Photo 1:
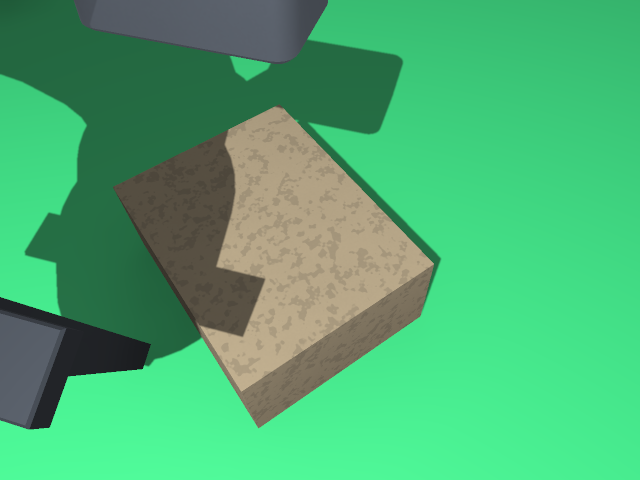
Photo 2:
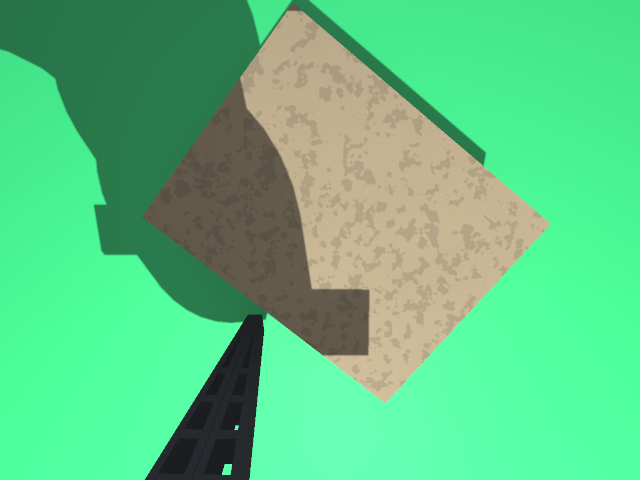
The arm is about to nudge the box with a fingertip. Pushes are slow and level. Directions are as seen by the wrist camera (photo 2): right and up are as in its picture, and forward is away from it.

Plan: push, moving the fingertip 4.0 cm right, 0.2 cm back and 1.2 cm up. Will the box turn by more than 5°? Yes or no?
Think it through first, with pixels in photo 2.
The push goes from [256, 322] to [342, 297].
In photo 2, it goes mostly right.
The center of mass is at [339, 218].
The push's line passes below the center of mass.
Pushing right, below the center of mass, turns it counterclockwise.
Answer: Yes
